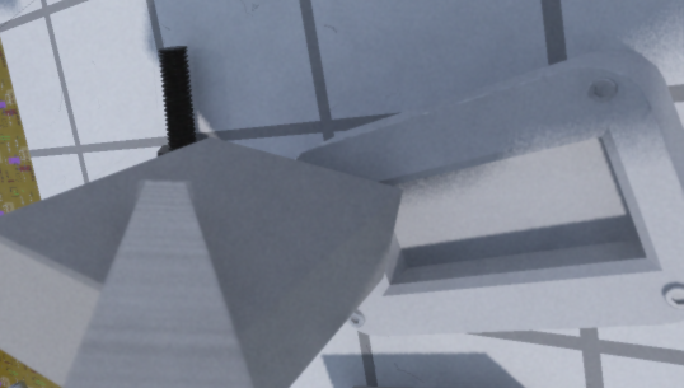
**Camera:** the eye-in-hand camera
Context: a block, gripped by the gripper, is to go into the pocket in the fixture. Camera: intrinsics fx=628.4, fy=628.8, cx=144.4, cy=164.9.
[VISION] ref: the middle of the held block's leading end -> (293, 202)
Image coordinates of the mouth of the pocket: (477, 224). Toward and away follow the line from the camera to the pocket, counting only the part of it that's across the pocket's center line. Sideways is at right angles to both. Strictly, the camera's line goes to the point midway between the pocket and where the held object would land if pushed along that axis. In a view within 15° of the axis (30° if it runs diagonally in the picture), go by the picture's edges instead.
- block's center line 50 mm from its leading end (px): (183, 272)
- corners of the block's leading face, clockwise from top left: (214, 139), (399, 190), (381, 272), (206, 211)
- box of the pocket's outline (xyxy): [351, 139, 645, 288]
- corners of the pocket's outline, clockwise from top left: (351, 196), (599, 139), (645, 261), (386, 288)
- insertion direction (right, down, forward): [0.69, -0.26, 0.68]
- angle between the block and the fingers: 35°
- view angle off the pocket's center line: 27°
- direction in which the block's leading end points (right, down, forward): [0.60, -0.23, 0.76]
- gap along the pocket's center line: 5.1 mm
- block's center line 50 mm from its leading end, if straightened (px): (160, 277)
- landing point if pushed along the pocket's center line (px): (303, 196)

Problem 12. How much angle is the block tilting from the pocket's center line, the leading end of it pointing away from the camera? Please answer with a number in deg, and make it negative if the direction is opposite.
+7

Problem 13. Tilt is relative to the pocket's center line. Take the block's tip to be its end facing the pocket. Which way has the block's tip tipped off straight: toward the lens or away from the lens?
Away from the lens, by 7°.

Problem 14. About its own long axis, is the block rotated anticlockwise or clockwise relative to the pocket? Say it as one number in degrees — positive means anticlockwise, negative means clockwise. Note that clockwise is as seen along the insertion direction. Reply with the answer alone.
-31

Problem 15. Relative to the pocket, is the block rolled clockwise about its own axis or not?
yes

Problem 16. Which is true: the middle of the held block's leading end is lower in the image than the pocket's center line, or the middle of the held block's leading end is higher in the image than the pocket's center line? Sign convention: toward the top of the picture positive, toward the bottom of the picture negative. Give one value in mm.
+28.0

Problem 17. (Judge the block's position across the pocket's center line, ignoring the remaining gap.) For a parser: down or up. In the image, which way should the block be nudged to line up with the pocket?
down

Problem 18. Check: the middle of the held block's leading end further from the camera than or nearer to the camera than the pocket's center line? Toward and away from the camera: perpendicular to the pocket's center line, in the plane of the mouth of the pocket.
further
